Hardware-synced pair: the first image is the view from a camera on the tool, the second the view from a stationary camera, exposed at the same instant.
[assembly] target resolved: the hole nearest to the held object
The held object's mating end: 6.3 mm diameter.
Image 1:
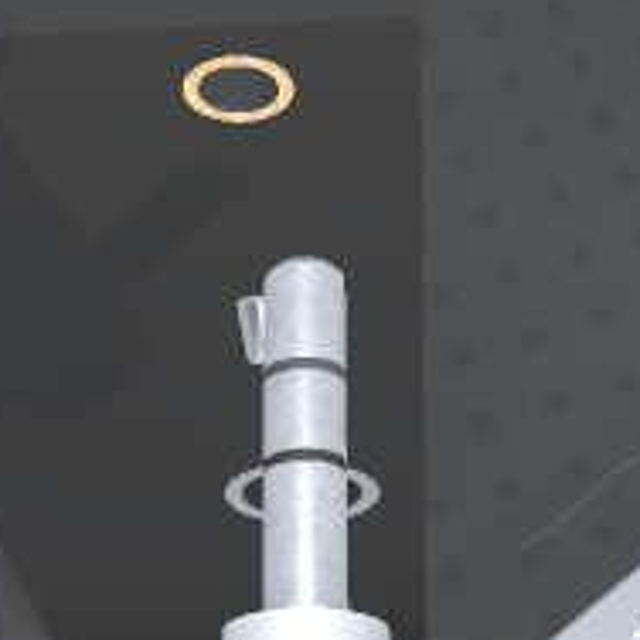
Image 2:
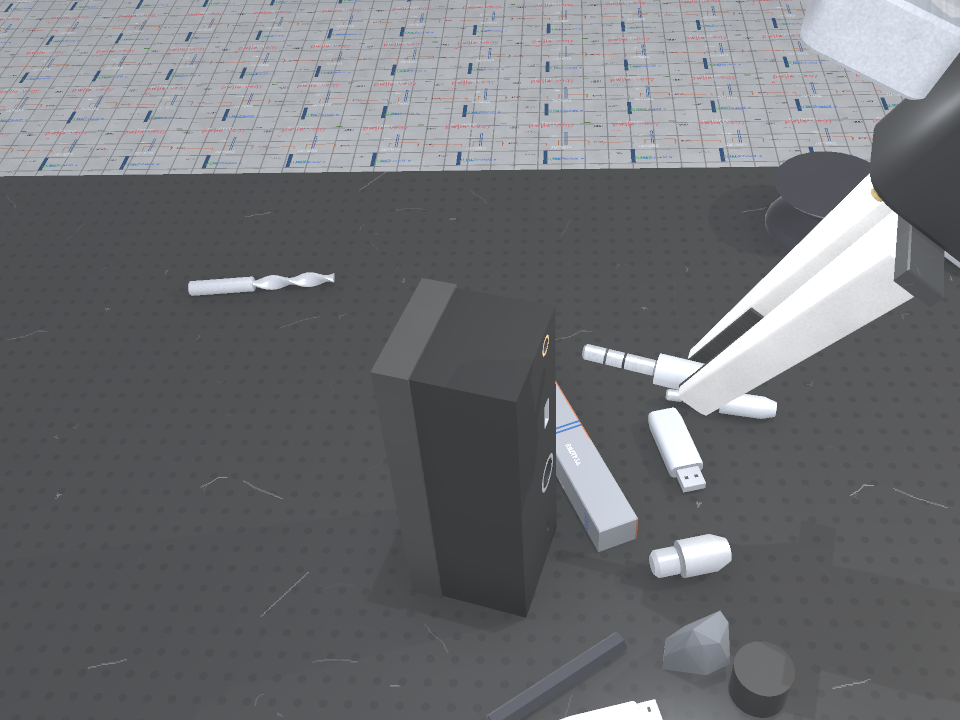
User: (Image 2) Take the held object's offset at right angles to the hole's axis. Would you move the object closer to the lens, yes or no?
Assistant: Yes
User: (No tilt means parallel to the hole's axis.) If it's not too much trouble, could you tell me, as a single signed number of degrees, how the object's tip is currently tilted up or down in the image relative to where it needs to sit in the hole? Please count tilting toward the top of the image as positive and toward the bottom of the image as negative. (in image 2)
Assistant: +3°
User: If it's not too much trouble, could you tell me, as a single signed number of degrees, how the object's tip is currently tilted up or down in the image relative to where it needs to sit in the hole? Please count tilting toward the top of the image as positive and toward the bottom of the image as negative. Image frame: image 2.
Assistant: +3°
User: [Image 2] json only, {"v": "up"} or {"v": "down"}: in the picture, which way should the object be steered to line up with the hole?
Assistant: {"v": "down"}
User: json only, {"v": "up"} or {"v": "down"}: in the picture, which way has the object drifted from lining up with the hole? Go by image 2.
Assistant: {"v": "up"}
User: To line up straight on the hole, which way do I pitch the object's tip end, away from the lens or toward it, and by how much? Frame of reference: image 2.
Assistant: Away from the lens, 2°
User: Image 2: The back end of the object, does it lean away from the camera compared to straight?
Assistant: Yes
